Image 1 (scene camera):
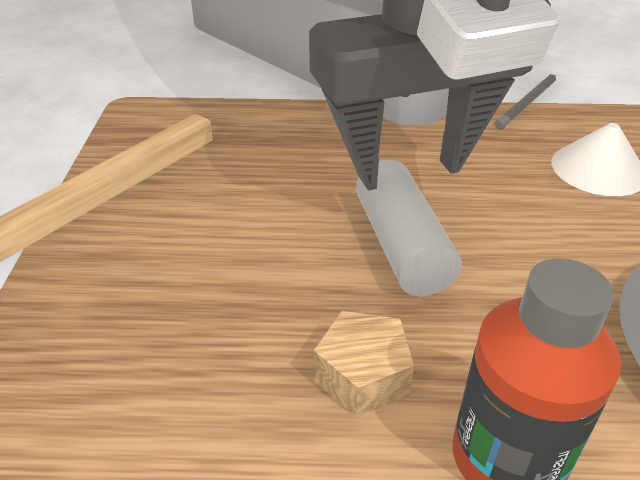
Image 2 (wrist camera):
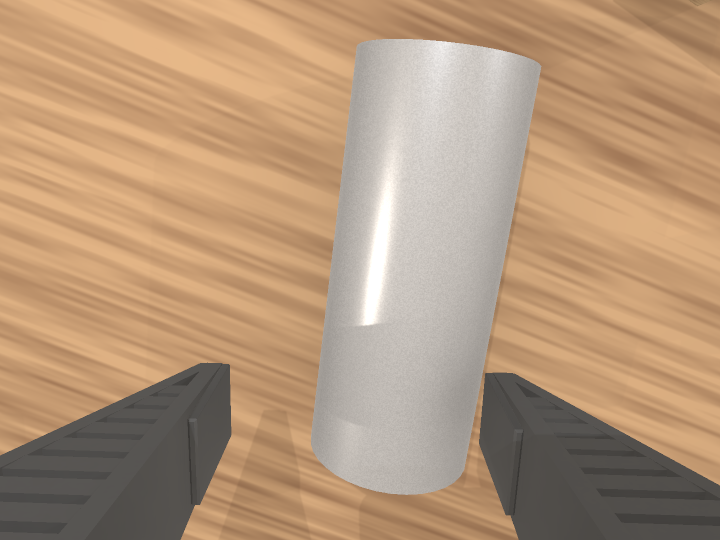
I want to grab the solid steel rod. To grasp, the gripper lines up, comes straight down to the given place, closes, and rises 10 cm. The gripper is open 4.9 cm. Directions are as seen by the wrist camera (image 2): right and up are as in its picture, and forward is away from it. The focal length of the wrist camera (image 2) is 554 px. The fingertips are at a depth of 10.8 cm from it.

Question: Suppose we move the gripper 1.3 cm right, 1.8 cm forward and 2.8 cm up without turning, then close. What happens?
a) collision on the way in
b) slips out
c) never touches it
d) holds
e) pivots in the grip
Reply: d

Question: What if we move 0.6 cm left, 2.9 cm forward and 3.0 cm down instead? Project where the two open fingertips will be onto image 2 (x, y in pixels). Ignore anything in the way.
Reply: (233, 492) and (431, 498)

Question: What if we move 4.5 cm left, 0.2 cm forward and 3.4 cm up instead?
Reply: (8, 225) and (254, 233)
